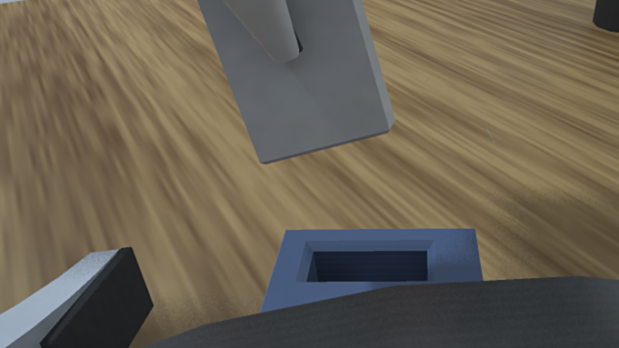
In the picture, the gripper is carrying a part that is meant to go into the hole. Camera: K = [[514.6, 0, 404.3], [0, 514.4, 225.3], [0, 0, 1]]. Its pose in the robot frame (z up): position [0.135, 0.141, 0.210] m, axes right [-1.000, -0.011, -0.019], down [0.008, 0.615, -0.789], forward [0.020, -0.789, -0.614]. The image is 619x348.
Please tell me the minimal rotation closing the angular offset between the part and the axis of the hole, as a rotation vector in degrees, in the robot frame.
[-16, -15, 0]

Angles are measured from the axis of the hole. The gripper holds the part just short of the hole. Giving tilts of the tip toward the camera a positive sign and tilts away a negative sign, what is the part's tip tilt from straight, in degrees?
+18°

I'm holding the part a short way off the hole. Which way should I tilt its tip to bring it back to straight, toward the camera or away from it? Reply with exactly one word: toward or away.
away

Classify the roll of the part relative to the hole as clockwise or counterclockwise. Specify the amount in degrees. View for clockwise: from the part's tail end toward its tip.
Clockwise, 3°

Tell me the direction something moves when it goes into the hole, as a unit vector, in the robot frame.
[0.00, 0.00, -1.00]

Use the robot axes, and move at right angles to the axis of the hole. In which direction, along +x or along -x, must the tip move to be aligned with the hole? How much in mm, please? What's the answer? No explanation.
-x, 6 mm

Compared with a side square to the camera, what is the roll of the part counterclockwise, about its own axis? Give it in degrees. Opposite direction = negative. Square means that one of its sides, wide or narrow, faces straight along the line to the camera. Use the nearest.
-17

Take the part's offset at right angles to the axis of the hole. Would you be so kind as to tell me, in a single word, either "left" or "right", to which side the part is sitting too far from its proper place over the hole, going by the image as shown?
left

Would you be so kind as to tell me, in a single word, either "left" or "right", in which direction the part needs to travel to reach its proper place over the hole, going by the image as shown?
right

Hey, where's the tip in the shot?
(329, 144)

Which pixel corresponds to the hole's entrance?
(368, 260)

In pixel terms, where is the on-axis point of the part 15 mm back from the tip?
(306, 73)

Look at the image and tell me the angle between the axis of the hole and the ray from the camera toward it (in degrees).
49°

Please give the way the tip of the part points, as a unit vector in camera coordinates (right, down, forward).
[0.26, 0.90, 0.35]

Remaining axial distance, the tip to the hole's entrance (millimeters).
33 mm

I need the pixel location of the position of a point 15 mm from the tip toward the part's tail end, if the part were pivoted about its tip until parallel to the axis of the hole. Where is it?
(321, 76)

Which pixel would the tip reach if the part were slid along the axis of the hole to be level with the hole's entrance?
(343, 260)

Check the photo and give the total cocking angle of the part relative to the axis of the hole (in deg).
22°
